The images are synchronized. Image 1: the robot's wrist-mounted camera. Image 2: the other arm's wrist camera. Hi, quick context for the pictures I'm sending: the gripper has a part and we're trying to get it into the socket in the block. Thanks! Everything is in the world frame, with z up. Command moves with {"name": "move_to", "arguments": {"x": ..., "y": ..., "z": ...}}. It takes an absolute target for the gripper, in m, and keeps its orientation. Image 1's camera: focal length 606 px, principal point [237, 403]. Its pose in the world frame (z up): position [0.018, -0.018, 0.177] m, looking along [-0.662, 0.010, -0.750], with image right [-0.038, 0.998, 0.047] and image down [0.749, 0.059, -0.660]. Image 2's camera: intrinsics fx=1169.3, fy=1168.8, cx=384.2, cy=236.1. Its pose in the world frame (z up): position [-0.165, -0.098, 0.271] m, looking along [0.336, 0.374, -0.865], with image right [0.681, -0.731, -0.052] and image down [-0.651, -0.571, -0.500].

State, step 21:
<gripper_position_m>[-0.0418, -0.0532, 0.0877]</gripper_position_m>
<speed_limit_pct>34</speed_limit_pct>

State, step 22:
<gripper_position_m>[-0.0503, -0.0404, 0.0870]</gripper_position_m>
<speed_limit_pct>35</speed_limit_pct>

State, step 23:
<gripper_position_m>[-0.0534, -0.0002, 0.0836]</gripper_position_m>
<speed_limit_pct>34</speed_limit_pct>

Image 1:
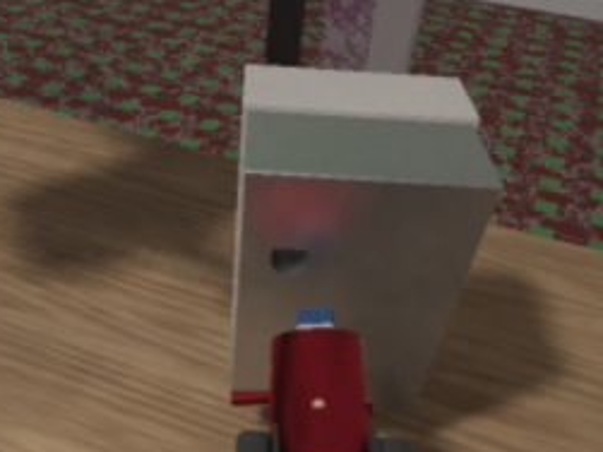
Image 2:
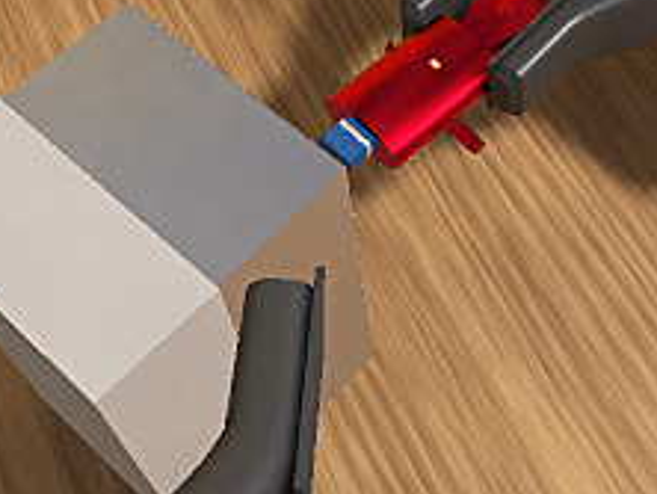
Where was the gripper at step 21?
[-0.0418, -0.0532, 0.0877]

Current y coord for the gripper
-0.0002 m
